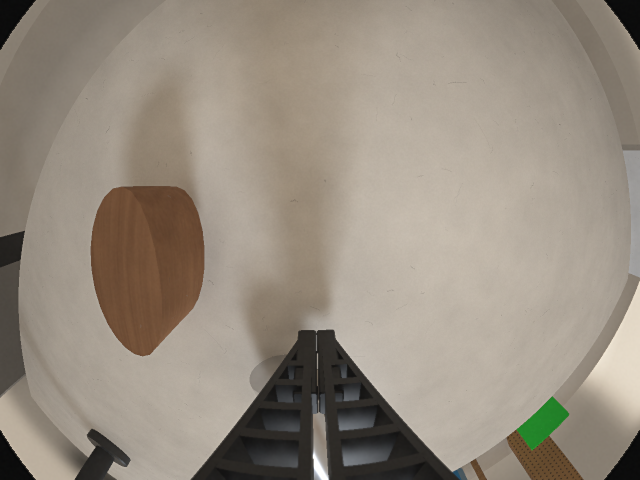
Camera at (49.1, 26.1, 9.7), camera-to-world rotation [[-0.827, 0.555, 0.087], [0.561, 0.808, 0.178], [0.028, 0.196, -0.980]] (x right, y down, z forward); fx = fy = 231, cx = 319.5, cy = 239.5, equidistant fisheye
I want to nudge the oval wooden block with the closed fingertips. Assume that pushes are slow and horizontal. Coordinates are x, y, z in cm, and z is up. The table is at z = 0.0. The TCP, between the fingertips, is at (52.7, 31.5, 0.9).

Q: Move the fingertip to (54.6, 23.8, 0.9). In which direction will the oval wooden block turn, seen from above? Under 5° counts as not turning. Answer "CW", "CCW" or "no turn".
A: CCW

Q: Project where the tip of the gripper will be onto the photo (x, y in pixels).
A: (179, 226)

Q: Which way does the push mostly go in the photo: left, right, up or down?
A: left

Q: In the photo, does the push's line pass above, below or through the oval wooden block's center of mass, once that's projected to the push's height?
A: Above it

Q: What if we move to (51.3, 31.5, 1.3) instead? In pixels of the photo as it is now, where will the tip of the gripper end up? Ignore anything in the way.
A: (342, 332)

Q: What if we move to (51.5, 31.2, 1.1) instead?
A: (333, 326)

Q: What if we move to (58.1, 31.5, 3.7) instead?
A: (220, 419)
